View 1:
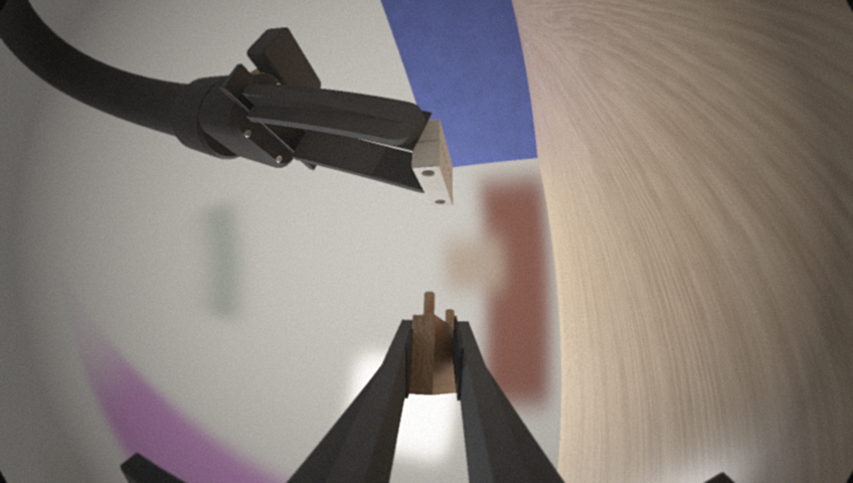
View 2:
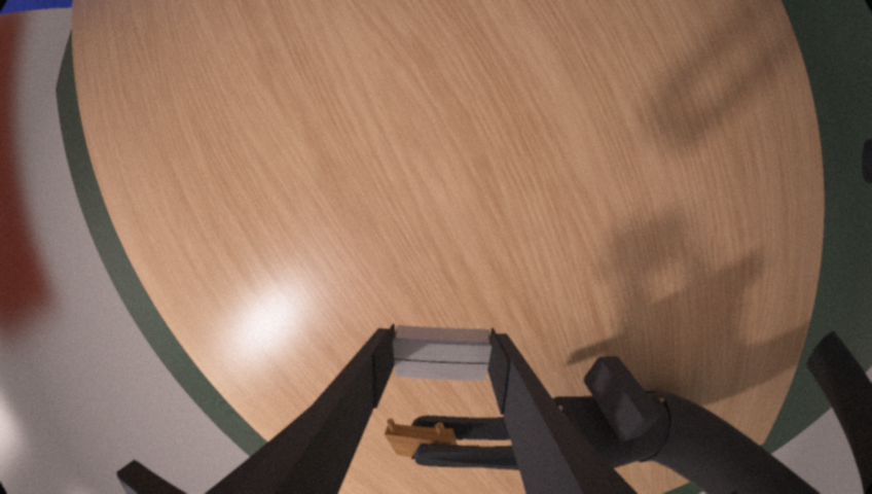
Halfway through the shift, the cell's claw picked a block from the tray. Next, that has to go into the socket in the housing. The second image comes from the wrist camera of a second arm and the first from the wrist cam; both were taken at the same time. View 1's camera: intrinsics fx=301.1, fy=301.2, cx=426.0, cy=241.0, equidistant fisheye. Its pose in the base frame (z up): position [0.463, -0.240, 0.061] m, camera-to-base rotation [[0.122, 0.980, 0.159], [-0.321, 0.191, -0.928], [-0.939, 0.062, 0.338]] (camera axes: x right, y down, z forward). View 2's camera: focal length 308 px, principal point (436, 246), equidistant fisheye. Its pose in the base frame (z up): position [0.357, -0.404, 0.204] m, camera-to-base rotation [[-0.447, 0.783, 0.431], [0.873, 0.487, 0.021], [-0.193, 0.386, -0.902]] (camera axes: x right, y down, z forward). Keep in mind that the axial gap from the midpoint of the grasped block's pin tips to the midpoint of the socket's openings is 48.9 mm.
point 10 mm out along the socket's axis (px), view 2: (440, 384)
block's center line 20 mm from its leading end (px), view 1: (439, 345)
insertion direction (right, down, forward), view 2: [0.02, -0.91, -0.41]
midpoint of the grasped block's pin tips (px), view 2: (413, 423)

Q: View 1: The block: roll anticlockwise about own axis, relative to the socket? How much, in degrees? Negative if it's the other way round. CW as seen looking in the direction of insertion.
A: 8
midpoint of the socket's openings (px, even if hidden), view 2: (440, 371)
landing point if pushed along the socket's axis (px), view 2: (411, 368)
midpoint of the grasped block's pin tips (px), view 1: (440, 301)
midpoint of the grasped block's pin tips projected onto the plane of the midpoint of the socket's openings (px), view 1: (441, 201)
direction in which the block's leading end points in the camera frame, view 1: [0.04, -0.89, 0.45]

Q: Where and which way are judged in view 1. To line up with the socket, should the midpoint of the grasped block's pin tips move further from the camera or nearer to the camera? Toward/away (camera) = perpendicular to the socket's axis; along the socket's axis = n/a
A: nearer

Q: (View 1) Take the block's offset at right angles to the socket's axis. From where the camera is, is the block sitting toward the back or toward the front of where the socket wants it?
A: back
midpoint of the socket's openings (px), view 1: (435, 189)

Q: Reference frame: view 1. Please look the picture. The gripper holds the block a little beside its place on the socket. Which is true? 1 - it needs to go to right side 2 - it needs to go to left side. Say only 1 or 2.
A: 2

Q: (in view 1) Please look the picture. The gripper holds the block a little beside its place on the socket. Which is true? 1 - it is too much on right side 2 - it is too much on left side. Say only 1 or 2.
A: 1
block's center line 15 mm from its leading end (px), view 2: (419, 435)
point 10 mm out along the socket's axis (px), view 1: (434, 209)

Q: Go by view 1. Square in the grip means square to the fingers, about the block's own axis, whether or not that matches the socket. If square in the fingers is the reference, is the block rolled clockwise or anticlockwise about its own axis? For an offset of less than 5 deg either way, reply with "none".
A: anticlockwise

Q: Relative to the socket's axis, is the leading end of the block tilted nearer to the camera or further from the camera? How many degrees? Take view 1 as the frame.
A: 12 deg further

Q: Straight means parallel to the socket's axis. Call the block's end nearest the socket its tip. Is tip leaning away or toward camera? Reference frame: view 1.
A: away

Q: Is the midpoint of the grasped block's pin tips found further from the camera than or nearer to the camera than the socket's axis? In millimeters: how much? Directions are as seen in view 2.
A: 2 mm further
